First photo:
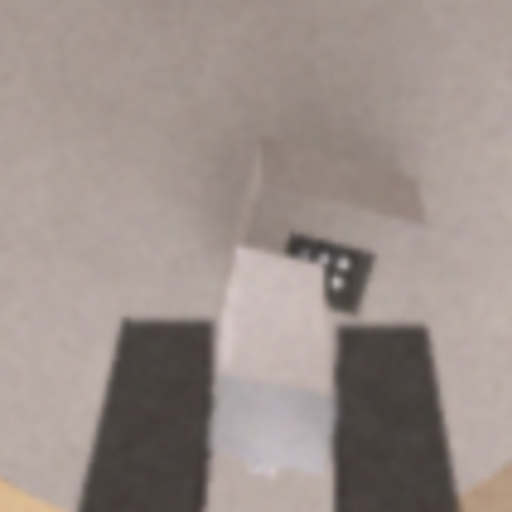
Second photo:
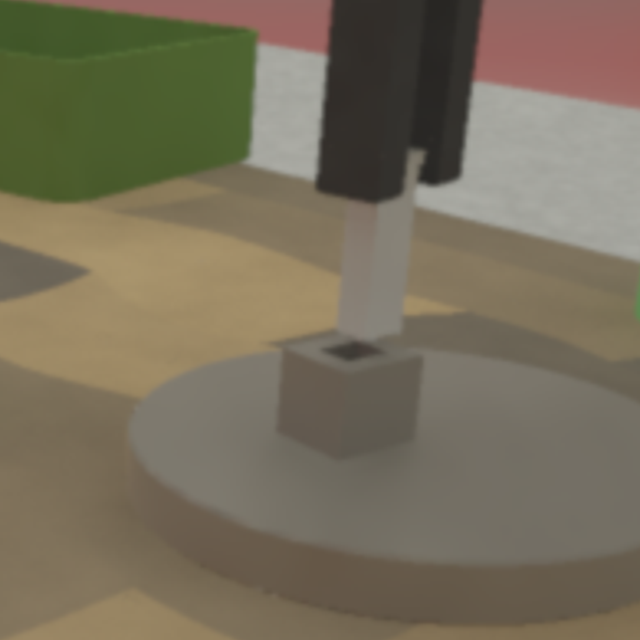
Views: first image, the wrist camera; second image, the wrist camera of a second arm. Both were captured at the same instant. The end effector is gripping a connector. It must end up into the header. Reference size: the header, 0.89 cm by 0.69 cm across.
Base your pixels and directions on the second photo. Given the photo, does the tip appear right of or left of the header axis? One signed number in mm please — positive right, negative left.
2
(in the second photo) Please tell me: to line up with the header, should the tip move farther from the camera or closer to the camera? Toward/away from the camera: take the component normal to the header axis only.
Closer
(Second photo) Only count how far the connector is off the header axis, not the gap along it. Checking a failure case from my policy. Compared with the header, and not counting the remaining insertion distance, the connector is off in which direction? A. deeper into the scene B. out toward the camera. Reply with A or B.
A
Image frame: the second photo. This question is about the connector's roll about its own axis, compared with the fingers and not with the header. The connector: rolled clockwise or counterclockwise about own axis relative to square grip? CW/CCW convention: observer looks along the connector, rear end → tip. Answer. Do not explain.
Clockwise
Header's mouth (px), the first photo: [324, 274]
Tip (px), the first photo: [272, 285]
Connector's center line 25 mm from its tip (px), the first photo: [272, 398]
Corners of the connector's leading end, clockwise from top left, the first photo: [238, 245], [322, 264], [306, 324], [223, 306]
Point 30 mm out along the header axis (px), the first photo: [334, 411]
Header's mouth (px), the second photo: [353, 350]
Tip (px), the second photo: [368, 332]
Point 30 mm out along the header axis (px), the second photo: [370, 165]
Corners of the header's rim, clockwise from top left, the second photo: [318, 349], [358, 340], [388, 352], [347, 361]
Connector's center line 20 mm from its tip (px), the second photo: [380, 211]
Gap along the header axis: 2 mm
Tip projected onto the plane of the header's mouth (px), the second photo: [367, 343]
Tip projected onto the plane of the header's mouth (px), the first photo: [272, 278]
